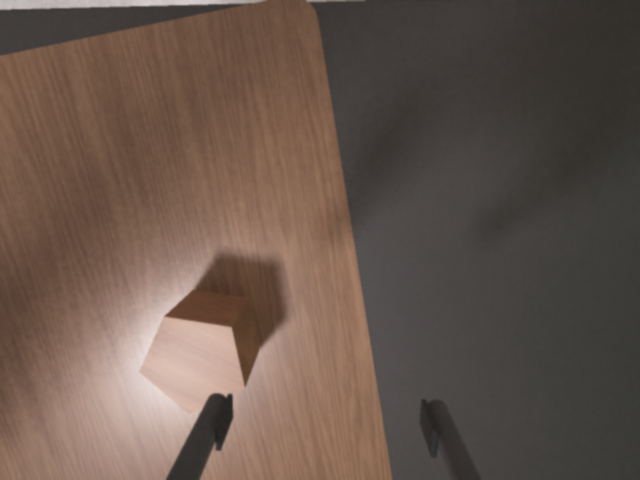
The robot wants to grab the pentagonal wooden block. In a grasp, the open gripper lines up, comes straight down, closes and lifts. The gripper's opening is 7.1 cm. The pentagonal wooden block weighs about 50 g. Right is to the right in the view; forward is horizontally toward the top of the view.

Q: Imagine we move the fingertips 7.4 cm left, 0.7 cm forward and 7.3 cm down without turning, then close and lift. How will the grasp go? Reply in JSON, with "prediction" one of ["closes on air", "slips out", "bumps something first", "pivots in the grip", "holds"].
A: {"prediction": "holds"}
